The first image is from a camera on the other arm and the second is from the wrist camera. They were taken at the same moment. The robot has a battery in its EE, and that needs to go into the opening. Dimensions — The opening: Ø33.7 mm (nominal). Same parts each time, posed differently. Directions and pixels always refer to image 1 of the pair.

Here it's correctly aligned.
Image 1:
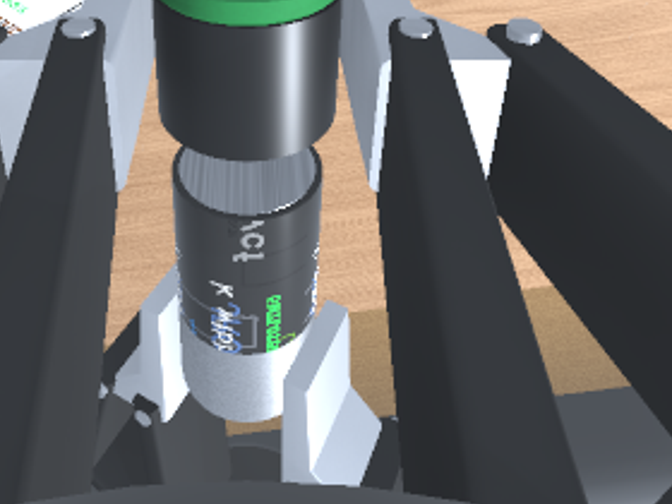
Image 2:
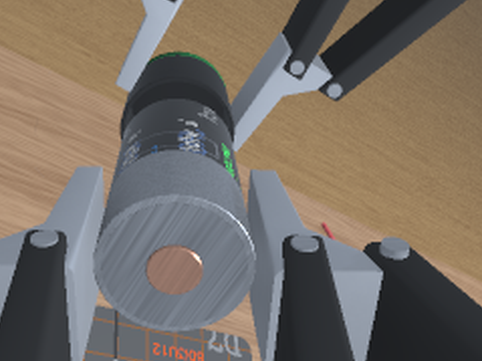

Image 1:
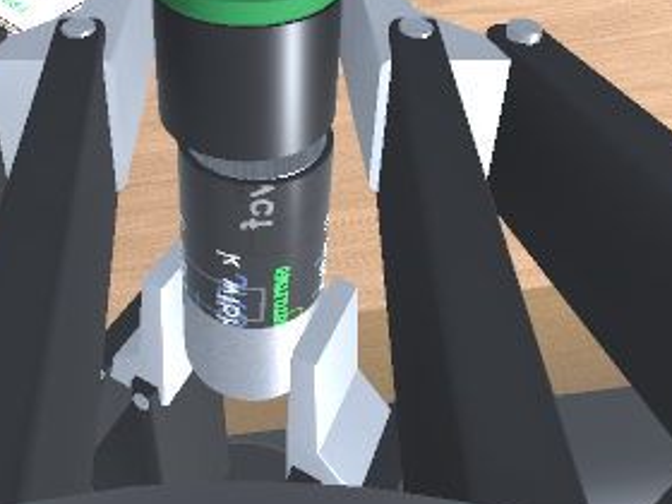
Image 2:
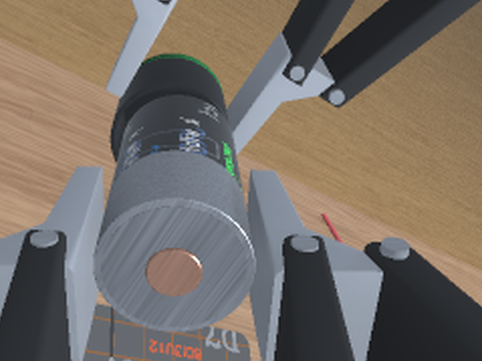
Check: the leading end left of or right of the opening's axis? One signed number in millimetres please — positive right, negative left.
1.7
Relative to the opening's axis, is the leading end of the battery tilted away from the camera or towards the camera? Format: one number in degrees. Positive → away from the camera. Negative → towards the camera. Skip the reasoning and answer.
0.1
